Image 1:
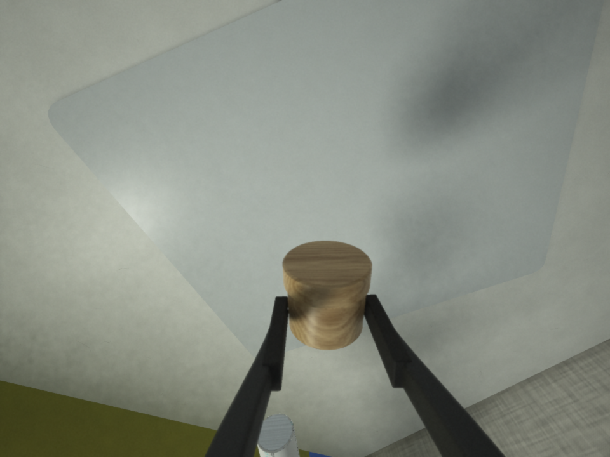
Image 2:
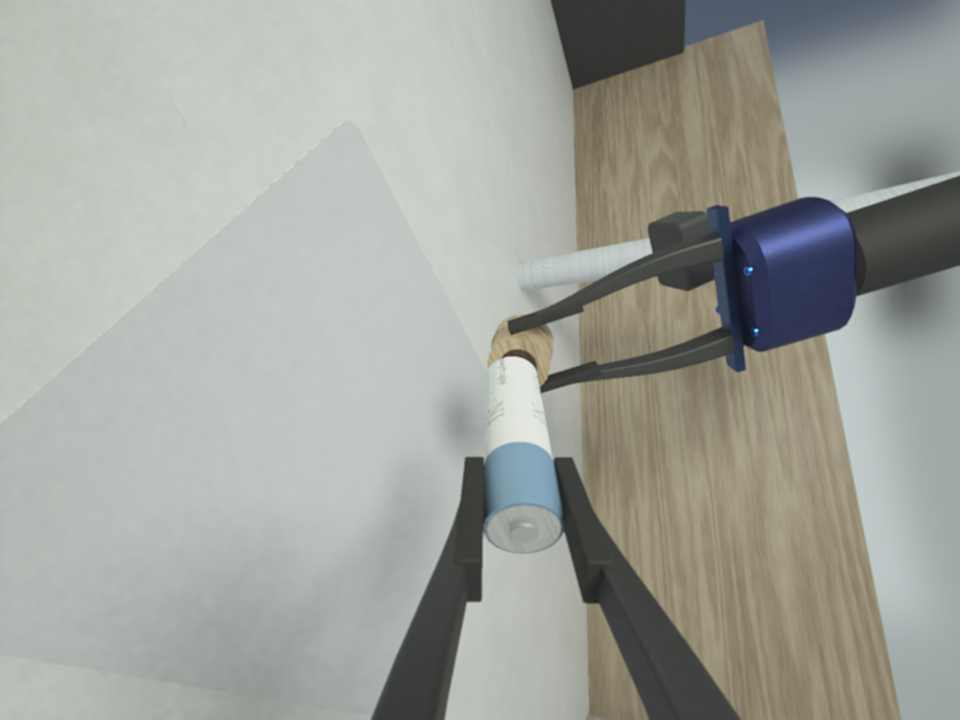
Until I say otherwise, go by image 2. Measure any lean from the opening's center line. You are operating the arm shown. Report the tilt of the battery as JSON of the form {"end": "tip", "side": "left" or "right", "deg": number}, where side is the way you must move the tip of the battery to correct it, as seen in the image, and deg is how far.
{"end": "tip", "side": "right", "deg": 10}
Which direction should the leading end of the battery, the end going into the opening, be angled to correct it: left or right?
right
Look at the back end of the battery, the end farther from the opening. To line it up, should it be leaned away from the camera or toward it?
Toward it
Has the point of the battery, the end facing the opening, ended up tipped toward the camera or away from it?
Toward the camera
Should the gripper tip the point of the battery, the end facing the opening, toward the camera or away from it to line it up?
Away from it
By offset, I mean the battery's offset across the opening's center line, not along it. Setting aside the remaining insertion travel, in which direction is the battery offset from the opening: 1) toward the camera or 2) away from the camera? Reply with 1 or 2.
1
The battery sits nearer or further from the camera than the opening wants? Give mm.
Nearer, 30.8 mm.
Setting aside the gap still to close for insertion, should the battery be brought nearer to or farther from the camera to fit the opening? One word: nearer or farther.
farther
